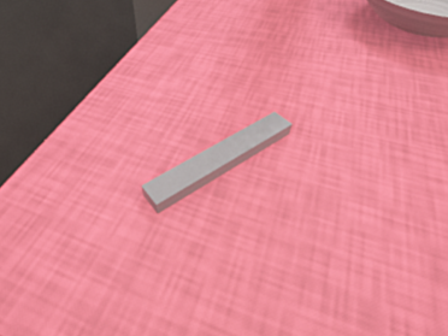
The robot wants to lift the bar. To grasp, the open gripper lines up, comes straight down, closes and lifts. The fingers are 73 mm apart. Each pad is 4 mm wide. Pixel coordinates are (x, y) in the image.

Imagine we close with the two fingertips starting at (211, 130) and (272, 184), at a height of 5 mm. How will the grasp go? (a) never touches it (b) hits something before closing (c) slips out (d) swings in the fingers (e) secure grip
e
